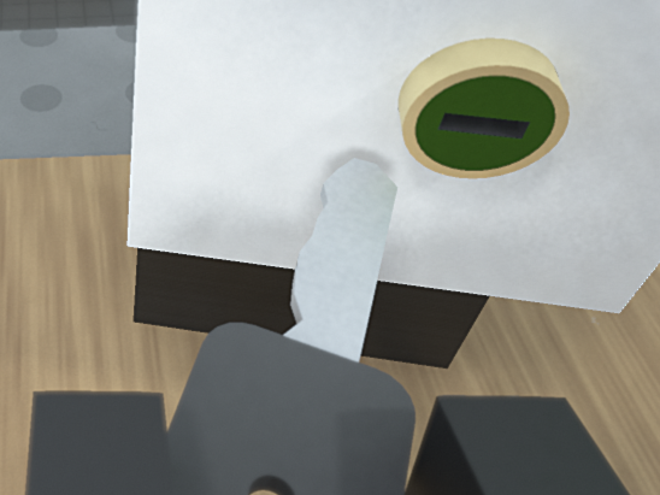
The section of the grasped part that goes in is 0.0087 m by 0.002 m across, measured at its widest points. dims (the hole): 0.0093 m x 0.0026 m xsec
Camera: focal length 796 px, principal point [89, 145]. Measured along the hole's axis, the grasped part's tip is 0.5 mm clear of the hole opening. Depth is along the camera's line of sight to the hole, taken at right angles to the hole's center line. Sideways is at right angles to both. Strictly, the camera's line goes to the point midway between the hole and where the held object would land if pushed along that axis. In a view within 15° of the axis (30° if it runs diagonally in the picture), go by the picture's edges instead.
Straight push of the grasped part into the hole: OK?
No. Swing the grasped part's rear end 13° right and 6° away from the camera, pivoting on its tip. Move the grasped part 13.8 mm right and 3.3 mm toward the camera. Then guide it straight in.
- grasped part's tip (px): [363, 166]
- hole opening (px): [483, 125]
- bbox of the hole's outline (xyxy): [437, 112, 530, 138]
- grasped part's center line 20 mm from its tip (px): [330, 286]
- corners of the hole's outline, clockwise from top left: [444, 112], [530, 121], [521, 138], [437, 129]
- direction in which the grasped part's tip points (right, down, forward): [0.41, -0.62, 0.67]
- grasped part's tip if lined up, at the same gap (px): [484, 128]
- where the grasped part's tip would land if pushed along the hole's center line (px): [362, 163]
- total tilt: 14°
